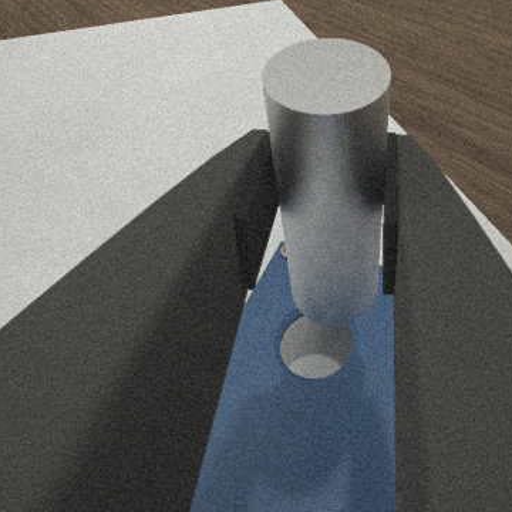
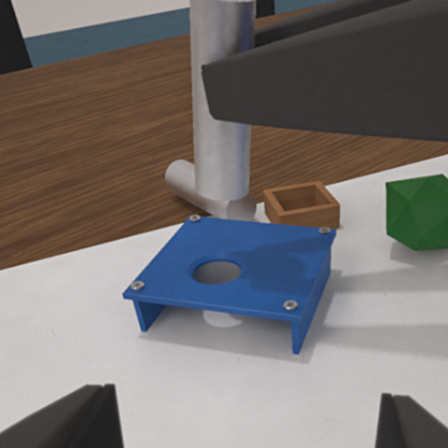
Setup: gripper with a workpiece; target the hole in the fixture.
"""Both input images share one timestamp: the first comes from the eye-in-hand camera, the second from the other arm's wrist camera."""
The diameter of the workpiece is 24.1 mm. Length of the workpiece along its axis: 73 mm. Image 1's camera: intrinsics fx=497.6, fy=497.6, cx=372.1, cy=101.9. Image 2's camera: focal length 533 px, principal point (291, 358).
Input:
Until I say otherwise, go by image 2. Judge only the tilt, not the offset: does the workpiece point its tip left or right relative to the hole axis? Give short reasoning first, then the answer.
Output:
Tip at (222, 189)
50 mm back along its center line: (222, 66)
If it were straight, that would be at (206, 66)
The difference has a component of 15.7 px right
At about 2.56 px/mm, that's 15.7 / 2.56 = 6.1 mm
Its rear end leans asin(6.1 / 50) = 7° that way, so its tip points left
So: Left
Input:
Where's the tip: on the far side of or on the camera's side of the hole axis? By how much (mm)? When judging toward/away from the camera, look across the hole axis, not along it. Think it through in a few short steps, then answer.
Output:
Image 2: tip at (222, 189), hole at (216, 268)
Image 1: tip at (334, 283), hole at (316, 338)
Let g be the gap along the axis, d the offset away from image 2's camera, and s the offset to the right in image 2
s ≈ 7.8 mm
In image 2 it looks 34.8 mm out along the axis: 0.86 g + 0.52 d - 0.01 s = 34.8
In image 1 it looks 6.0 mm across the axis (right is positive): 1.0 d = 6.0
Solving: g = 36.9 mm, d = 6.0 mm
So: Far side, 6.0 mm
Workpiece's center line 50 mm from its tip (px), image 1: (330, 159)
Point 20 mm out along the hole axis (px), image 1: (314, 300)
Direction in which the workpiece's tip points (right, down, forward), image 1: [-0.03, 0.77, 0.63]
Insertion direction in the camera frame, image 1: [-0.02, 0.84, 0.53]
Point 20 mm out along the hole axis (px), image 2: (210, 231)
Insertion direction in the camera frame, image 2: [0.04, 0.75, 0.66]
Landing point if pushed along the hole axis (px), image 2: (231, 260)
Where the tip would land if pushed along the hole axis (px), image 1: (336, 358)
